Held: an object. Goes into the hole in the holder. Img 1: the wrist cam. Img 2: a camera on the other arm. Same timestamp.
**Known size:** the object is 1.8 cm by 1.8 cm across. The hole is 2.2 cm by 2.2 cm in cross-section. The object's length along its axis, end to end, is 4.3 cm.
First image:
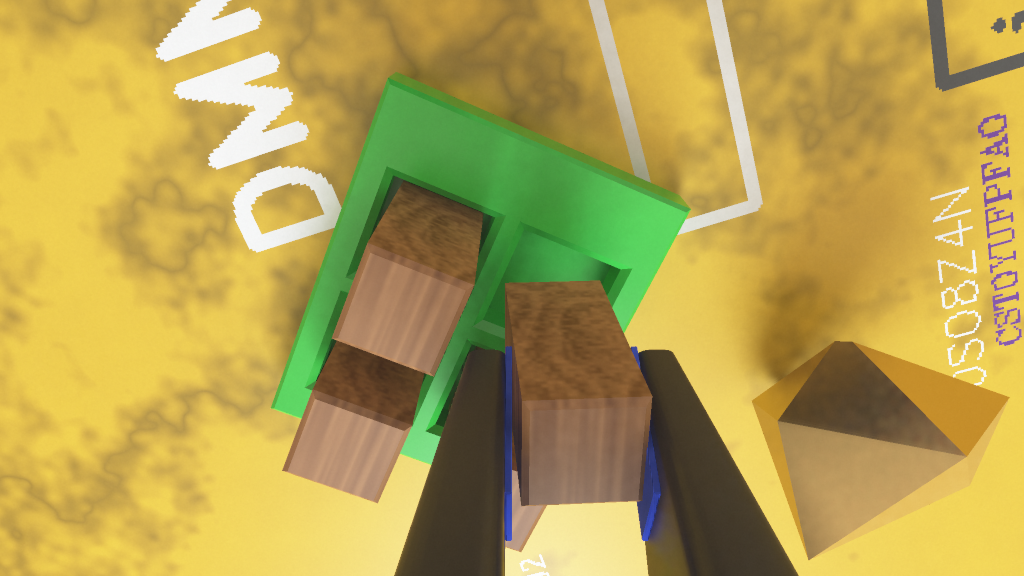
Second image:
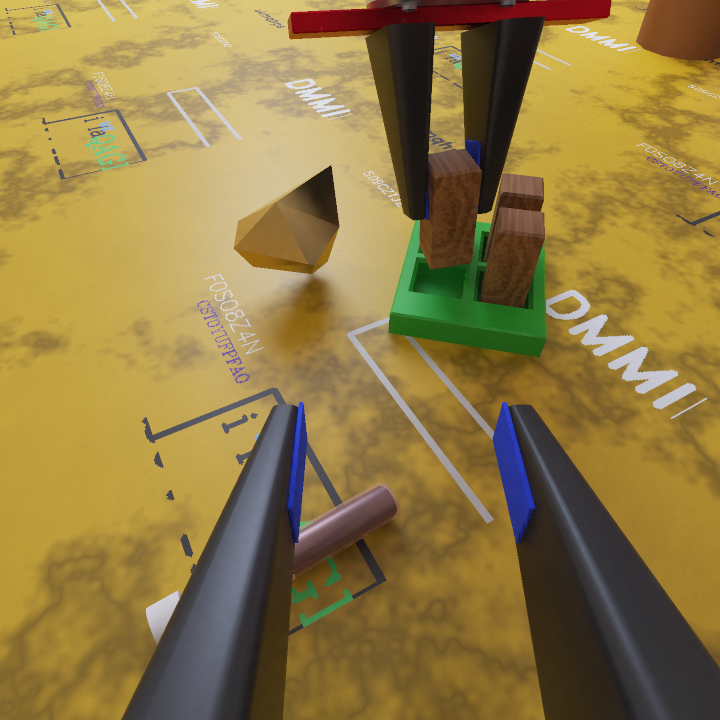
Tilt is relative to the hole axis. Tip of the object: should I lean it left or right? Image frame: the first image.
Right.

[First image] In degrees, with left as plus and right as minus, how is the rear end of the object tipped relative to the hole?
-4°

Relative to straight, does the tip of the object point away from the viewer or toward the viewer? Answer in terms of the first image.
toward

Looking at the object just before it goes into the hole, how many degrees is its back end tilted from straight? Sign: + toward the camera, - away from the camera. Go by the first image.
-2°

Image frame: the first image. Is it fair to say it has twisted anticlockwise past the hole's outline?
Yes

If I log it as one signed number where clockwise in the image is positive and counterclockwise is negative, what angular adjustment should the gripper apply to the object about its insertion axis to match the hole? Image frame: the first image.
23°

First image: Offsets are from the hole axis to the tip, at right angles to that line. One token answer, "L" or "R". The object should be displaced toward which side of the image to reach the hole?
R
